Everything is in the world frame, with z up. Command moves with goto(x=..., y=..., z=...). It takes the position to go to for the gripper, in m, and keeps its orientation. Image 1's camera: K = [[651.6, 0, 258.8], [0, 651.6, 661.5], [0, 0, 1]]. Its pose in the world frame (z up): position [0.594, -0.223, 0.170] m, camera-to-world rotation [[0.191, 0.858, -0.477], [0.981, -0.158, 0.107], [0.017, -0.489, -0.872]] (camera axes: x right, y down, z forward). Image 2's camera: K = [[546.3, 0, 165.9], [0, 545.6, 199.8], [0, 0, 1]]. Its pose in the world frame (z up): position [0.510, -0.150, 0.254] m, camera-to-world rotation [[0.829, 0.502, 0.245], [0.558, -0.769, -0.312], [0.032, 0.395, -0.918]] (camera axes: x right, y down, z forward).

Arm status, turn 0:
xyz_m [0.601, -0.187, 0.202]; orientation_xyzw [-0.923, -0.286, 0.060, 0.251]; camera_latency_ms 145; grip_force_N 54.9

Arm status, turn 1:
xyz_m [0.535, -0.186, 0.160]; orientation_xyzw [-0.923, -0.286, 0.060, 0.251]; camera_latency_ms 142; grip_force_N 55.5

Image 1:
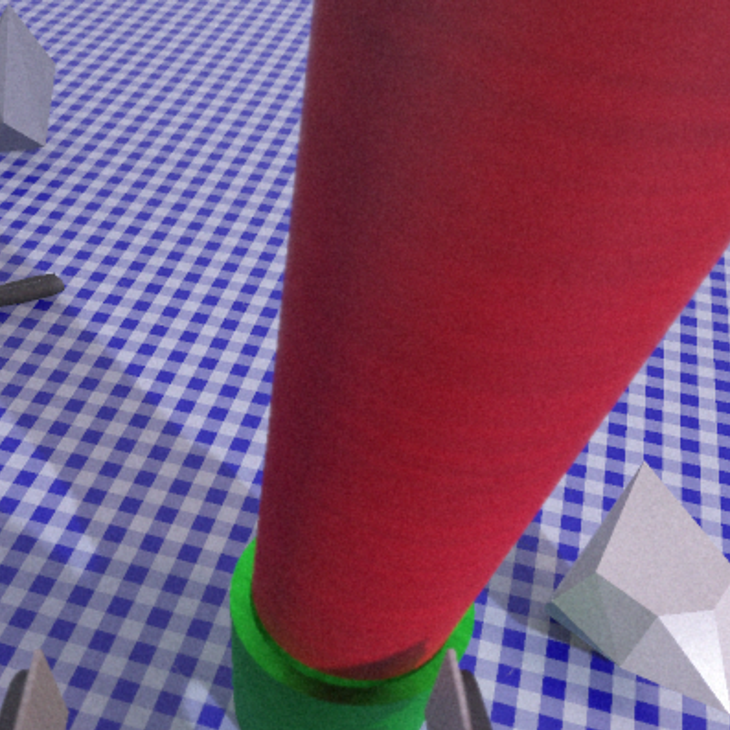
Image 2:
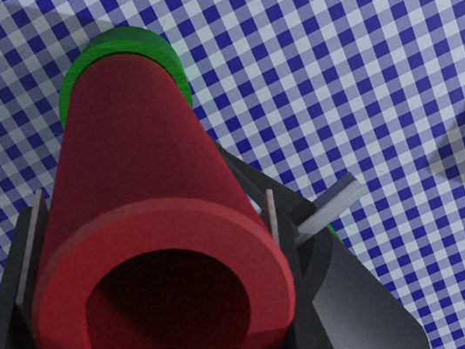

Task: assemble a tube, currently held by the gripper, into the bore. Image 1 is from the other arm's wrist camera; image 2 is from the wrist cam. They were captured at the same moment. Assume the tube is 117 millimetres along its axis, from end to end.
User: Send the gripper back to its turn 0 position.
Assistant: goto(x=0.601, y=-0.187, z=0.202)
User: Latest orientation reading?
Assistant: [-0.923, -0.286, 0.060, 0.251]
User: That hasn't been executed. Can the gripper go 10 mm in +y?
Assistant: goto(x=0.535, y=-0.176, z=0.160)
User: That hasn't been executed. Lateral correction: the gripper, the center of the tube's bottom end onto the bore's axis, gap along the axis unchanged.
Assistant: goto(x=0.535, y=-0.186, z=0.160)
